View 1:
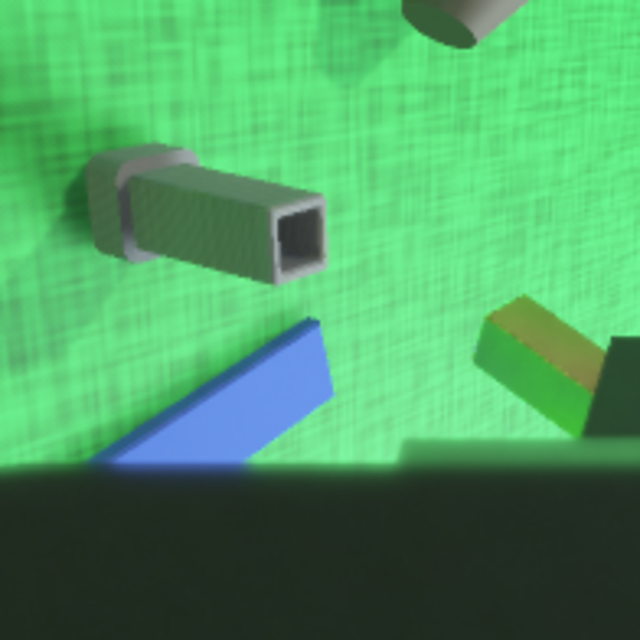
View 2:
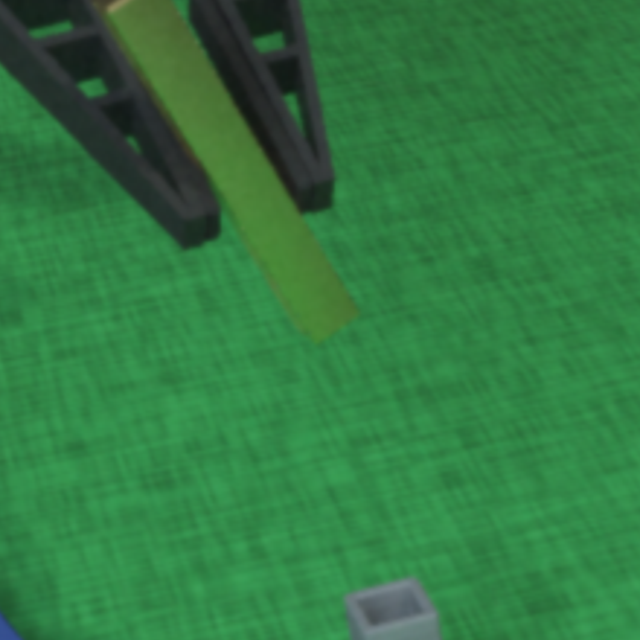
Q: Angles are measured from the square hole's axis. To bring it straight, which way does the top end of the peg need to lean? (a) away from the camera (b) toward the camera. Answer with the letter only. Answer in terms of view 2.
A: a
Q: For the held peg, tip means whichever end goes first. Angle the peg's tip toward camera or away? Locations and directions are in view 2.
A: toward
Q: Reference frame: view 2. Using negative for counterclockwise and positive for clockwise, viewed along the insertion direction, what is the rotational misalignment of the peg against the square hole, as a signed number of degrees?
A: -8°
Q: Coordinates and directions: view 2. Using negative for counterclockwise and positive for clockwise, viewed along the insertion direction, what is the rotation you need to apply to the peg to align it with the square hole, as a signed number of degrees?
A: +8°
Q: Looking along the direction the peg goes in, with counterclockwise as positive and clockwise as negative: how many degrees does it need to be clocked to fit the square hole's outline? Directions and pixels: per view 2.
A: -8°
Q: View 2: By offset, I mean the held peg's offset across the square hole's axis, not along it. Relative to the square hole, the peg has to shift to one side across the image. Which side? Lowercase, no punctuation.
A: right
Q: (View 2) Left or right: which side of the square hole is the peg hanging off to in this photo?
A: left
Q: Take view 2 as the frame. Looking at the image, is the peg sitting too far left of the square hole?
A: Yes
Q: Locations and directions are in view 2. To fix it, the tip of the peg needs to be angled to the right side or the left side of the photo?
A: It needs to be angled to the left side.
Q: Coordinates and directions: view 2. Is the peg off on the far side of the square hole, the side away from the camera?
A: Yes
